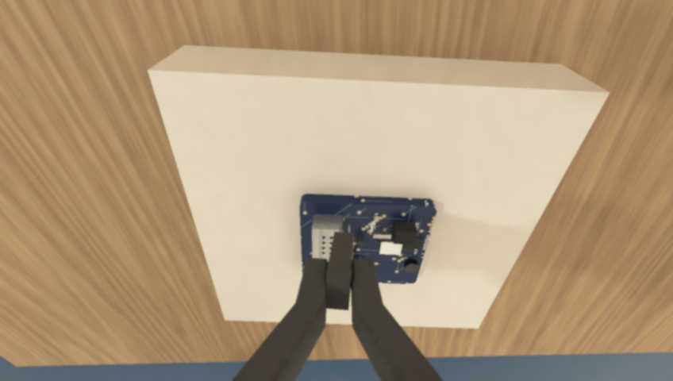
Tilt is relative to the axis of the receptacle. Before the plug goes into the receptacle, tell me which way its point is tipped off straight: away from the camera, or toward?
Away
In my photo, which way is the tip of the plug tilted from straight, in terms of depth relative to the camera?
Away from the camera
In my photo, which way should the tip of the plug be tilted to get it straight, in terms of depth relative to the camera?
Toward the camera
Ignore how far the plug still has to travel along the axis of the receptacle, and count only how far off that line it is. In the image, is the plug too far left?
No
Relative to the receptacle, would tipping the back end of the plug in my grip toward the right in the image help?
Yes
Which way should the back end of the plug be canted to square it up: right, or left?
It should be canted right.
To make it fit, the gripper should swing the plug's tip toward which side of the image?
Left
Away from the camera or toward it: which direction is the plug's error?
Toward the camera.
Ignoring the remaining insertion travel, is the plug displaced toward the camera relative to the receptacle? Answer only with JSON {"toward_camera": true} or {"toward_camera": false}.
{"toward_camera": true}
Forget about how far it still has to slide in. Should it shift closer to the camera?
No
